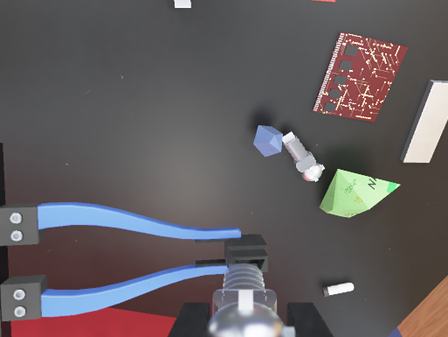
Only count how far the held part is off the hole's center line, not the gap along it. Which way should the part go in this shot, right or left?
It should go right.

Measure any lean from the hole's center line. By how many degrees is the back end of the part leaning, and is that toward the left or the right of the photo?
5°, toward the left.

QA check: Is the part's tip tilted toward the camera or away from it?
The tip is tilted 6° away from the camera.

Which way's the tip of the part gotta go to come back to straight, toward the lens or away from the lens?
Toward
